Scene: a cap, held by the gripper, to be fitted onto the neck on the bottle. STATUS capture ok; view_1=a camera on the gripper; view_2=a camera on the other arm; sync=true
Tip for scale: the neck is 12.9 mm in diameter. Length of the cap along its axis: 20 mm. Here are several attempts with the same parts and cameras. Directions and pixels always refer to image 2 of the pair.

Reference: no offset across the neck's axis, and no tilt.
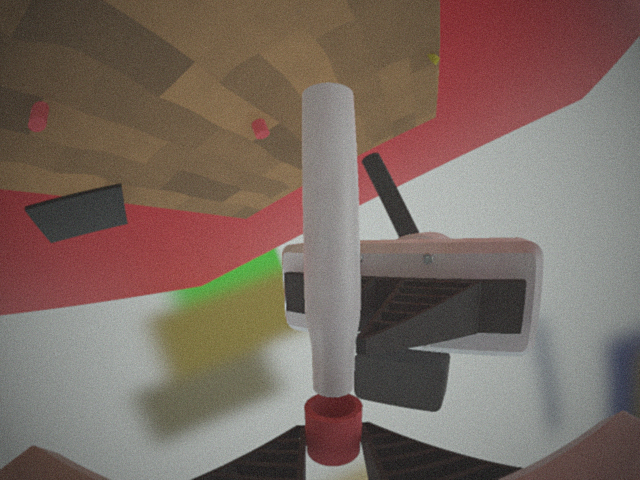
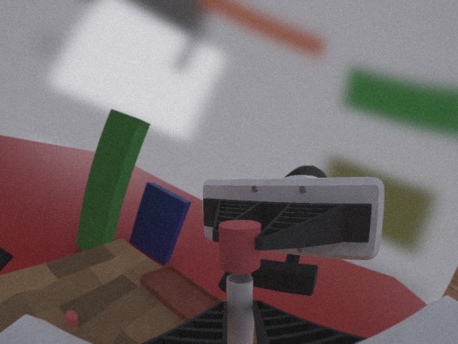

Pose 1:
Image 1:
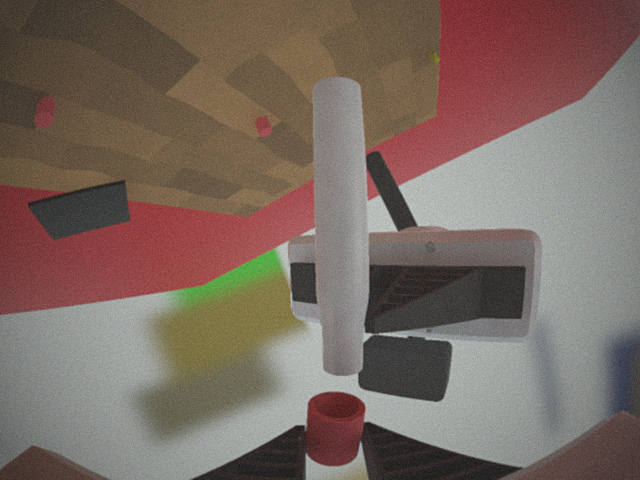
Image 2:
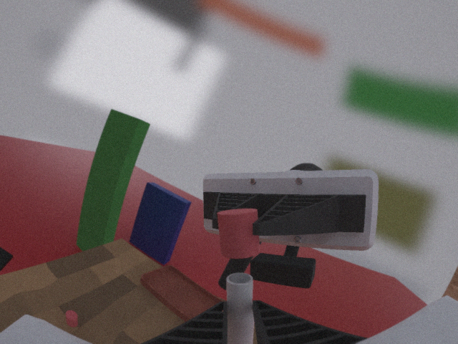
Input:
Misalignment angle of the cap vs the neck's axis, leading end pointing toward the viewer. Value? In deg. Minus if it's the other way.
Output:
2

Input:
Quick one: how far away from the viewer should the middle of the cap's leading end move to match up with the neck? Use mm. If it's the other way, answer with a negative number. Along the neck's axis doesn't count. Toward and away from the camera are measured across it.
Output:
-5

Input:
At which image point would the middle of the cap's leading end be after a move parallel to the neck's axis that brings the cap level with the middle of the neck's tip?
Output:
(240, 273)

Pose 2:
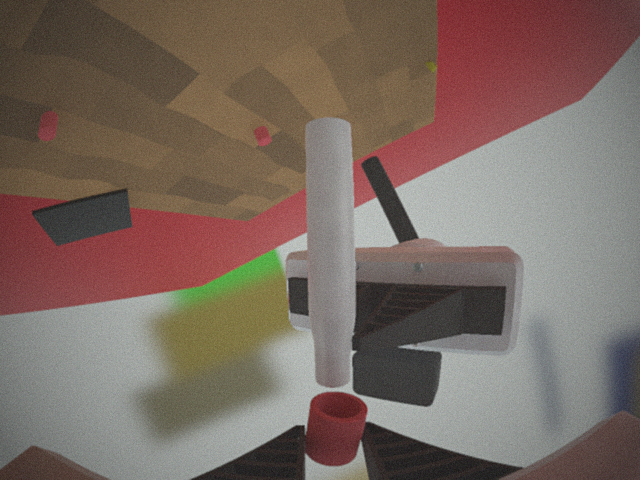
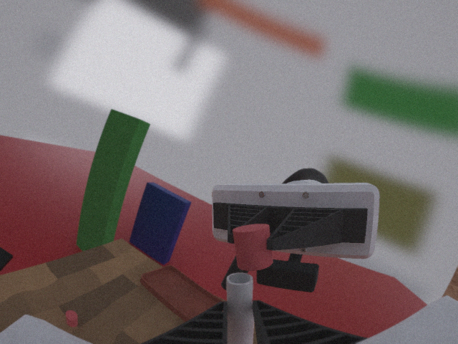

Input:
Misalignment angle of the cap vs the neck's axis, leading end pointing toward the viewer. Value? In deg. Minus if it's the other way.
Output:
4

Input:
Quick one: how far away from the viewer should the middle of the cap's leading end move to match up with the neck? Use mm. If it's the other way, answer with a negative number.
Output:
-12

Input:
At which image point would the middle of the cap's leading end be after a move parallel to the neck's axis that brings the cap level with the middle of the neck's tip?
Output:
(255, 267)

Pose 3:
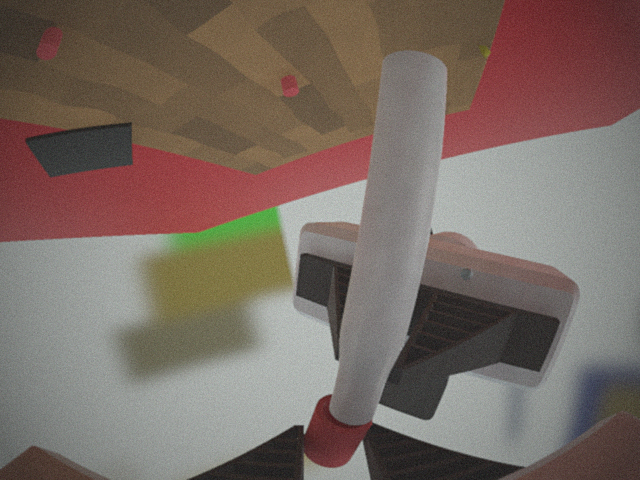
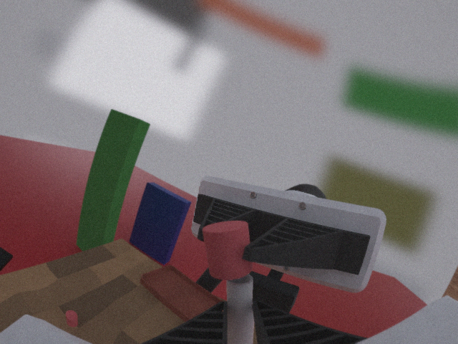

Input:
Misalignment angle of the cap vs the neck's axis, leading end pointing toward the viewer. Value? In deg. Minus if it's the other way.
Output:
0

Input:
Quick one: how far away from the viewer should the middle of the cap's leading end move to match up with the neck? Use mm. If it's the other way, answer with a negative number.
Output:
7

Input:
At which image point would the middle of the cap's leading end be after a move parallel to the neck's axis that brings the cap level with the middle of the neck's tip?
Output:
(231, 285)
